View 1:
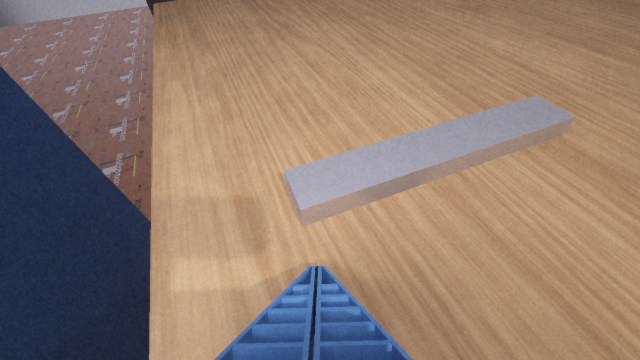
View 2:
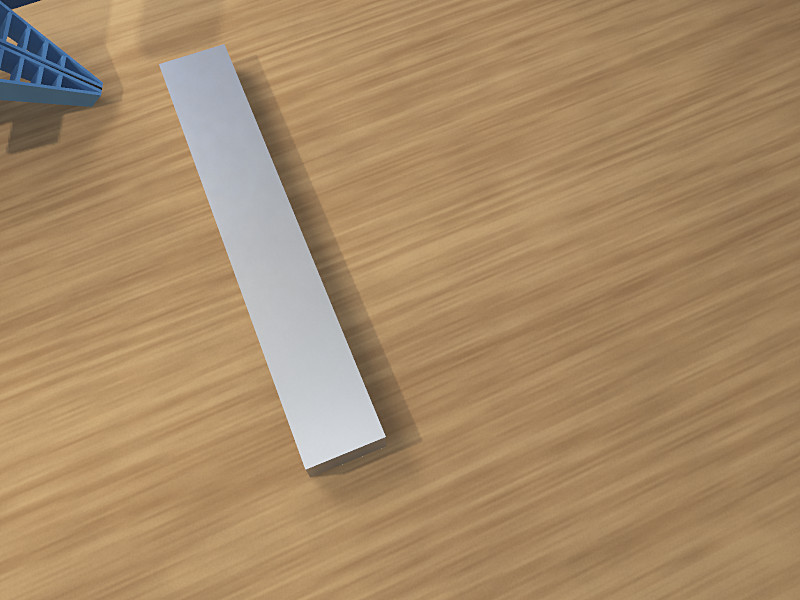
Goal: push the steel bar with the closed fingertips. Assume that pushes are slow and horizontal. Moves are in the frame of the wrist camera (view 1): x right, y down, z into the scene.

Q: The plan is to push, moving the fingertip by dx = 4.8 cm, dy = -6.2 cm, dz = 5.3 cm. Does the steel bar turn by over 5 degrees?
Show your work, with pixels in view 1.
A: The push goes from (317, 276) to (385, 163).
In view 1, it goes mostly up.
The center of mass is at (437, 151).
The push's line passes left of the center of mass.
Pushing up, left of the center of mass, turns it clockwise.
Answer: Yes.

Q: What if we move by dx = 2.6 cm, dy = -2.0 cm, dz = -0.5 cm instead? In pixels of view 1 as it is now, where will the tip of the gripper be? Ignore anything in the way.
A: (369, 240)

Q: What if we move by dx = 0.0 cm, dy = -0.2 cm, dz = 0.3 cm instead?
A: (317, 270)

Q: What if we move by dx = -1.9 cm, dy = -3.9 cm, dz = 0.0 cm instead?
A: (280, 200)

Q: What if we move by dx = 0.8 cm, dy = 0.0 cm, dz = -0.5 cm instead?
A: (332, 280)
